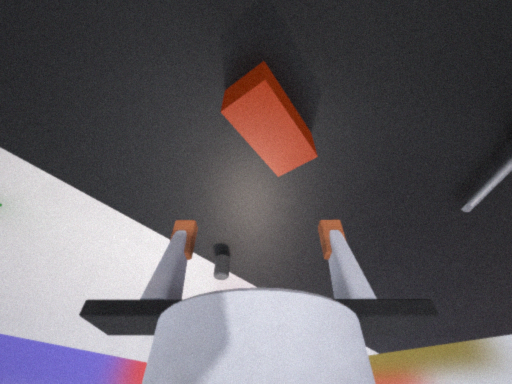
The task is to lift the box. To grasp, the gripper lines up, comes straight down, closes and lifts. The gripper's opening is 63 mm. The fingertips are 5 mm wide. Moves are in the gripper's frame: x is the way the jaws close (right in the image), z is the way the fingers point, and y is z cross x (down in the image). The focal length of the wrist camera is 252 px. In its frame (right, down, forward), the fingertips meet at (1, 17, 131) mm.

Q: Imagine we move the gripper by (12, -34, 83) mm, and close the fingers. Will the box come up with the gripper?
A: No

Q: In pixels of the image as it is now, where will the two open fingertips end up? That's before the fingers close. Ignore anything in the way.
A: (227, 90) and (323, 89)

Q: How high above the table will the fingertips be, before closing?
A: 14 mm
